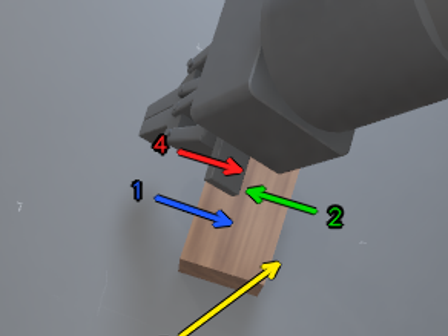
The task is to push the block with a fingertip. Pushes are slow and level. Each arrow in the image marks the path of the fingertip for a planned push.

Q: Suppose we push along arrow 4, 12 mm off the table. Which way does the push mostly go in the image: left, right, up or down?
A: right

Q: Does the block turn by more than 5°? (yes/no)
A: yes
